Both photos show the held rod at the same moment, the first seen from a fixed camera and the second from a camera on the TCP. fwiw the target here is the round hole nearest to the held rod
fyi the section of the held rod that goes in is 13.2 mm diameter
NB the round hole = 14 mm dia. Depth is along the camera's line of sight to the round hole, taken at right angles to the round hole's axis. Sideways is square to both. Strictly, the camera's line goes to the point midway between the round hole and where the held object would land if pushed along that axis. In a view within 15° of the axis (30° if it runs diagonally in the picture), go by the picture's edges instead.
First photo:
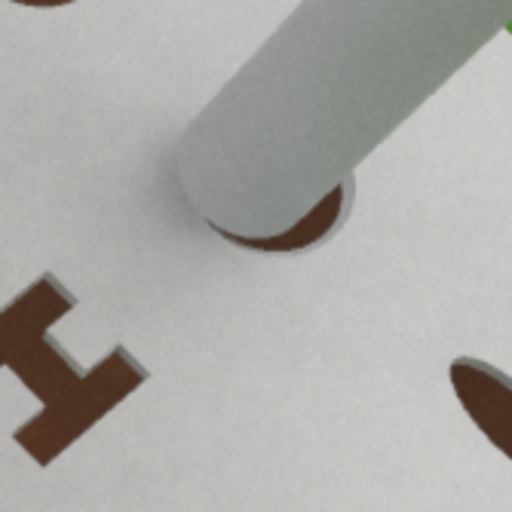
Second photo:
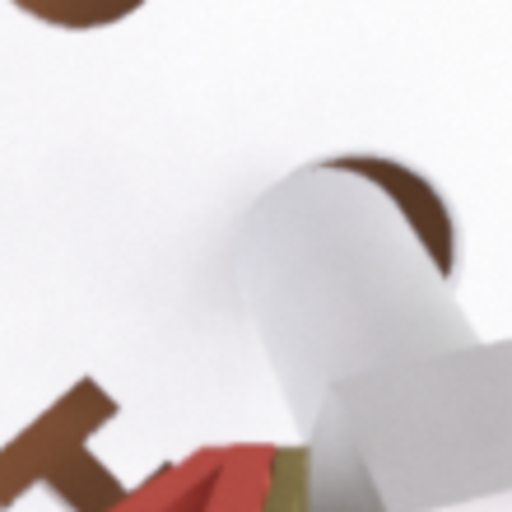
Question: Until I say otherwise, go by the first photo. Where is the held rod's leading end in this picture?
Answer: (244,170)
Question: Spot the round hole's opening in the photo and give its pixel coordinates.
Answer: (272,177)
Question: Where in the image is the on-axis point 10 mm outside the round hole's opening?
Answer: (298,129)
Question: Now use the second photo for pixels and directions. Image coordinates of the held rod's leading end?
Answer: (322,254)
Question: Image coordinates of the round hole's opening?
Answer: (361,249)
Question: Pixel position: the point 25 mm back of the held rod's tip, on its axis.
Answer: (371,350)
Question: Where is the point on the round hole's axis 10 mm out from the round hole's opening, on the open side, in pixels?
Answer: (355,283)
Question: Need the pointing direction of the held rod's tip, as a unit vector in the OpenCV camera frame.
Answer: [-0.19, -0.27, 0.94]
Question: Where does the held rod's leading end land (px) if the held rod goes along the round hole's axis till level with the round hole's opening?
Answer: (323,250)
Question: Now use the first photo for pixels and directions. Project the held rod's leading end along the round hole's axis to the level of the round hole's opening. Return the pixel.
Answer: (241,177)
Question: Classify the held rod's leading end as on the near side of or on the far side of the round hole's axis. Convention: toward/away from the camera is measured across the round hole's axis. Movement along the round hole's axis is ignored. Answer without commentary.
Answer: near side
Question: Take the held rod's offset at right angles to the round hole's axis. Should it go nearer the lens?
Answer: No
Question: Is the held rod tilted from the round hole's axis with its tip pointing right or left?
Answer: left
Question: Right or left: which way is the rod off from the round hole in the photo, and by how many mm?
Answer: Left, 2 mm
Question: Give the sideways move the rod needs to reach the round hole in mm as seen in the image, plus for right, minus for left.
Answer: +2 mm
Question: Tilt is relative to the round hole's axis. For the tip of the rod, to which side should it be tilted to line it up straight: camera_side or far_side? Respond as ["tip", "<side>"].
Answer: ["tip", "far_side"]
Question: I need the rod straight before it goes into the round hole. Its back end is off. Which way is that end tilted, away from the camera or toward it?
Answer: Away from the camera.
